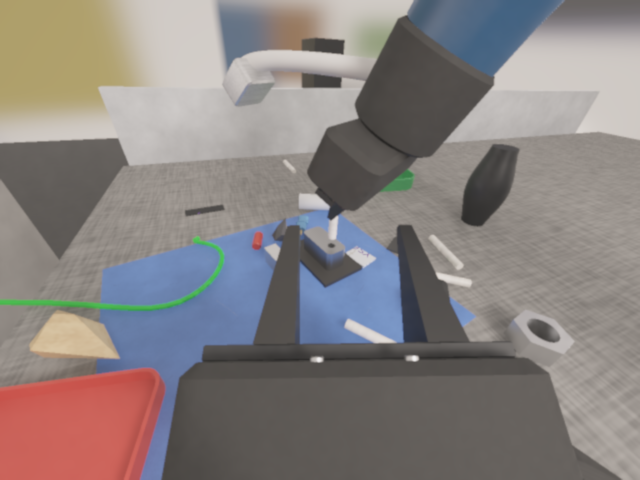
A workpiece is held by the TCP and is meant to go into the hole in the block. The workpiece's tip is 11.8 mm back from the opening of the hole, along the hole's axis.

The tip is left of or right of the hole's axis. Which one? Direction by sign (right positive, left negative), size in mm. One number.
0.0
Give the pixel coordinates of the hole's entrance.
(331, 245)
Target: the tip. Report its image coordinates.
(332, 237)
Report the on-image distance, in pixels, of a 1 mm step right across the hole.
0.9
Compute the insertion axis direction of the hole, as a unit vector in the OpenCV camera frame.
[-0.04, 0.81, 0.58]
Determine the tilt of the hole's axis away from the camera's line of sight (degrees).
53°
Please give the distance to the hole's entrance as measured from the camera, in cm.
29.5 cm
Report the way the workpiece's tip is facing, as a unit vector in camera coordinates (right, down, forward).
[-0.04, 0.81, 0.58]
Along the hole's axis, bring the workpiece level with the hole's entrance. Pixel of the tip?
(331, 245)
